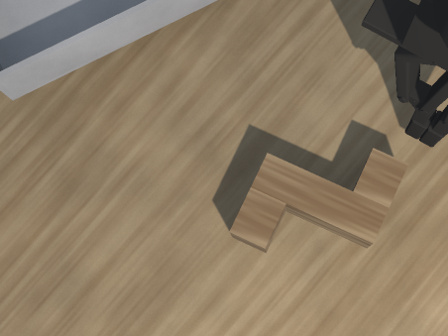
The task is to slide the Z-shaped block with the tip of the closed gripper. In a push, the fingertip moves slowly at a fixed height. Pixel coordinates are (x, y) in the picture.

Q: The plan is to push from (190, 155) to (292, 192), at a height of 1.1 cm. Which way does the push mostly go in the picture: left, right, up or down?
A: right

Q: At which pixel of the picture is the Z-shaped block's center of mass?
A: (318, 201)

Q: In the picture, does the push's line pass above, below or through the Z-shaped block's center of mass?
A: Through it

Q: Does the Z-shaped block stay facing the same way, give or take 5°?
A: Yes
